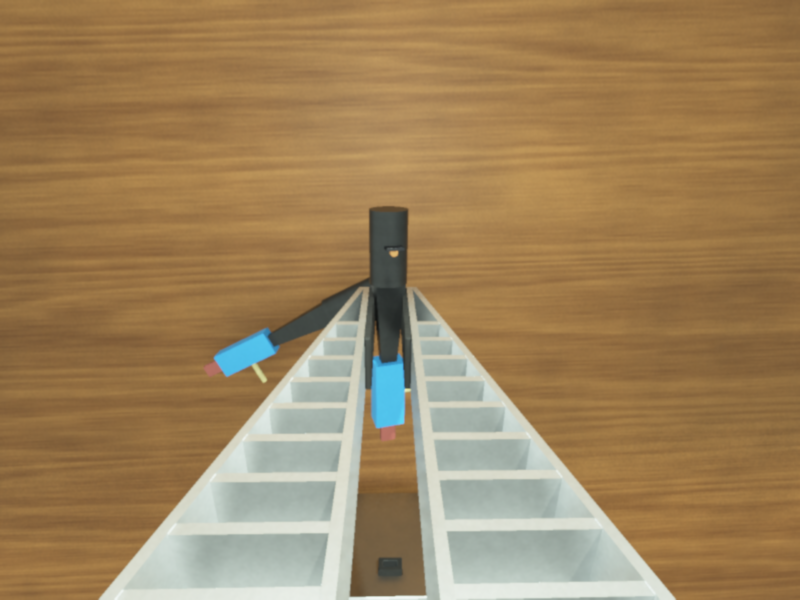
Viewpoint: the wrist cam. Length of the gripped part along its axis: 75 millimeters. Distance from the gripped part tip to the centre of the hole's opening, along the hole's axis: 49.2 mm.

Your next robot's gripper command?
Tilt the gripped part's tail end 3.7° farther from the camera, pivoting on its tip. Roll it 15.6° clockwise, as seen from its tail end. Shift the gripped part 1.0 mm right and 3.0 mm closer to the camera. Then slide it straight in.

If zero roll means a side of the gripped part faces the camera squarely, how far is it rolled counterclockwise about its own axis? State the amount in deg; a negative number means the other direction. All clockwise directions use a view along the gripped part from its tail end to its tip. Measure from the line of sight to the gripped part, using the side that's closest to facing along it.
15.7

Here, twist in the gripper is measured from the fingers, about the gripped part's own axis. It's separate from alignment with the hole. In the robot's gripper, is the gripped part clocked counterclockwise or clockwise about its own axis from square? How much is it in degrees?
counterclockwise, 15.6°

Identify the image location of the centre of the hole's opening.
(390, 563)

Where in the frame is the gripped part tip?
(387, 438)

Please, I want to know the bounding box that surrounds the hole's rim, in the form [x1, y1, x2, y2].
[382, 560, 397, 566]

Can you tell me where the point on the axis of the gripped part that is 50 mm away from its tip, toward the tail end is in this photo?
(388, 295)

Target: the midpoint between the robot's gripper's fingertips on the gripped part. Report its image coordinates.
(387, 308)

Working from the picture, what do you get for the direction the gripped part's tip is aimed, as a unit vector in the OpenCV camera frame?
[-0.01, 0.93, 0.36]

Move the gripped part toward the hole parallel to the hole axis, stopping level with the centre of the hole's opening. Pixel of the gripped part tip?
(387, 556)

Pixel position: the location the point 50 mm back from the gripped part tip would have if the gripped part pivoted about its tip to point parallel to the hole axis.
(387, 291)

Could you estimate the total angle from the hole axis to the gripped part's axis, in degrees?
3.7°
